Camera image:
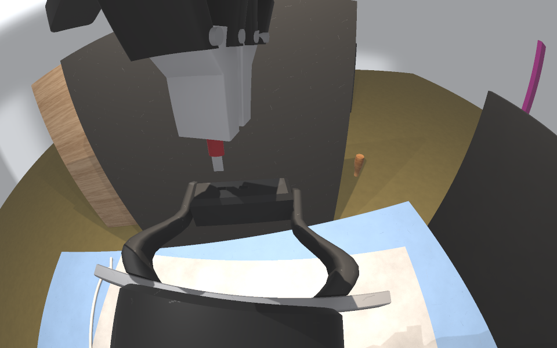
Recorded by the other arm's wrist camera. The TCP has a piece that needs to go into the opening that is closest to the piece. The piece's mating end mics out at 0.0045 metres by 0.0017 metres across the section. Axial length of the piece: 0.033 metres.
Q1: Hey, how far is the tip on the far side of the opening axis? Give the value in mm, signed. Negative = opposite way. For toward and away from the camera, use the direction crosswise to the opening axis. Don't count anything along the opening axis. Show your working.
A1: Tip at [219, 169], opening at [221, 188]
Gap along the axis ≈ 8.2 mm
Pushed straight in, it lands at [221, 184]
Its miss has a component of 4.3 px further from the camera
Scale that way ≈ 1.38 px/mm
Offset = 4.3 / 1.38 = 3.1 mm
Answer: 3.1
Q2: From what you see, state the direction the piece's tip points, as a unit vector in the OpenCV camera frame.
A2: [-0.07, 0.76, 0.65]
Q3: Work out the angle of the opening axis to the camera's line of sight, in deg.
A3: 50
